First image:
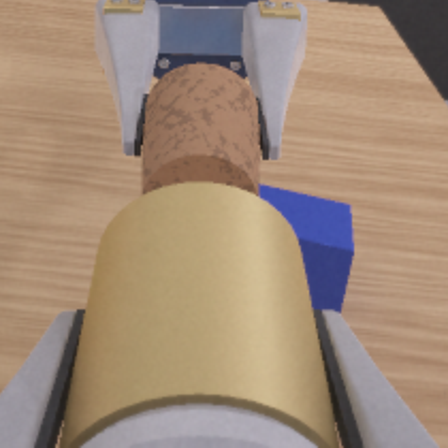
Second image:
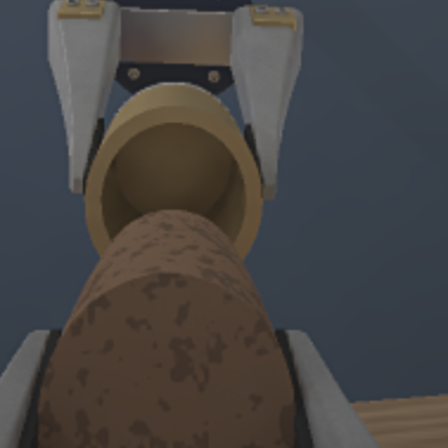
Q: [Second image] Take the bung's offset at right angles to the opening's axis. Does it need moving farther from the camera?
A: No.
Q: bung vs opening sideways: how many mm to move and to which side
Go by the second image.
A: 0.8 mm, right
